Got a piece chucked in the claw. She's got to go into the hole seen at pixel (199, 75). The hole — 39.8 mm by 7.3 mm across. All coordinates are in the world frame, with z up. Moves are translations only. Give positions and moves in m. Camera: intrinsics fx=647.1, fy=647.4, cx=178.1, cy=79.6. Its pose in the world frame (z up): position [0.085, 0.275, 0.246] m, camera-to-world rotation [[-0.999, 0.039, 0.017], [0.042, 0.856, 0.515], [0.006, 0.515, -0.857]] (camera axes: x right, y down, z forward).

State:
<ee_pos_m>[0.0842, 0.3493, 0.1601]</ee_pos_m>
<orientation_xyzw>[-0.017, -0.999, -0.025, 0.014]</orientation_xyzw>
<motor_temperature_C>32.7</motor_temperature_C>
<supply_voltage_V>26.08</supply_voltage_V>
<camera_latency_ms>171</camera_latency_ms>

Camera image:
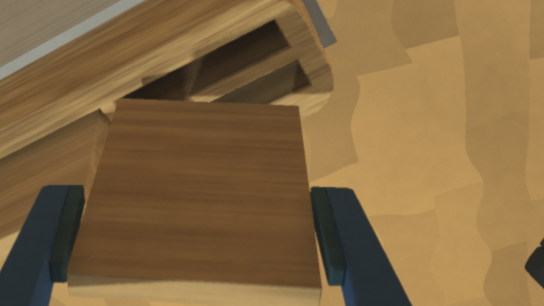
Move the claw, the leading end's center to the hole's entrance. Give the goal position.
[0.0855, 0.3451, 0.1520]

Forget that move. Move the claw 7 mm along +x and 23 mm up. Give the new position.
[0.0912, 0.3493, 0.1831]
